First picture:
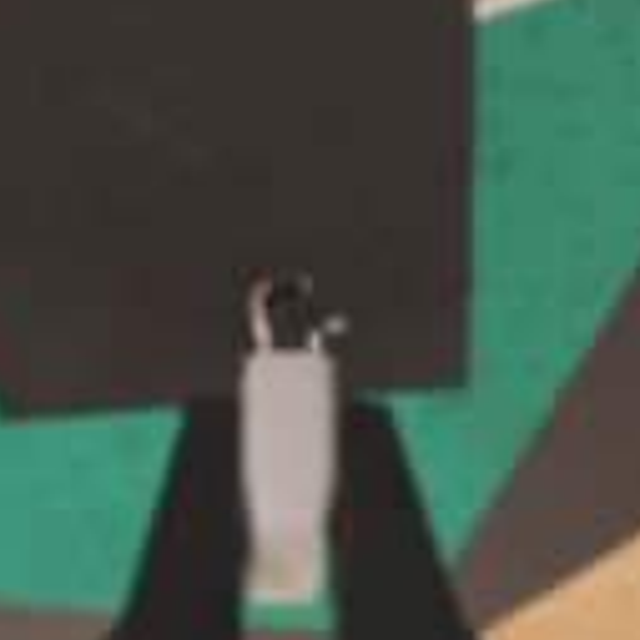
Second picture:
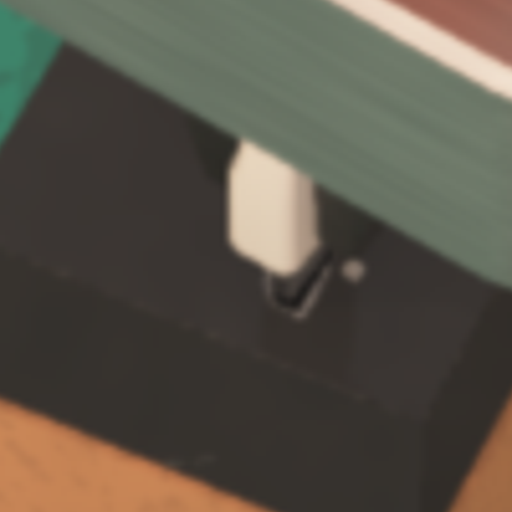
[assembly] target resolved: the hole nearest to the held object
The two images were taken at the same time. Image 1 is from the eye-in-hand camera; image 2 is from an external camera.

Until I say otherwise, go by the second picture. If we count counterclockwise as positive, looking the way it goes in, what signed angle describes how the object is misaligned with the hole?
-8°

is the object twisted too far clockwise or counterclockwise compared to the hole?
clockwise

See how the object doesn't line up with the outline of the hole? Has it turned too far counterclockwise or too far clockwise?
clockwise
